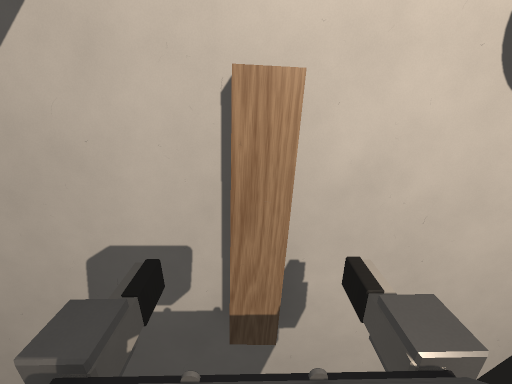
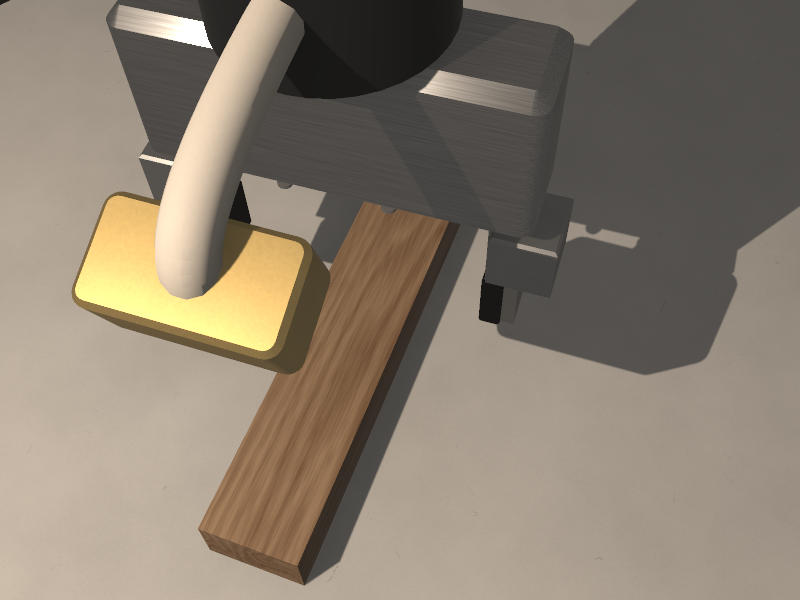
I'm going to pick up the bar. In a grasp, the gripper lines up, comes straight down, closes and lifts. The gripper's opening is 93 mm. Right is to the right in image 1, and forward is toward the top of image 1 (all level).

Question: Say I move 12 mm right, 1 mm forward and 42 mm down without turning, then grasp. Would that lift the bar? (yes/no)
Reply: yes
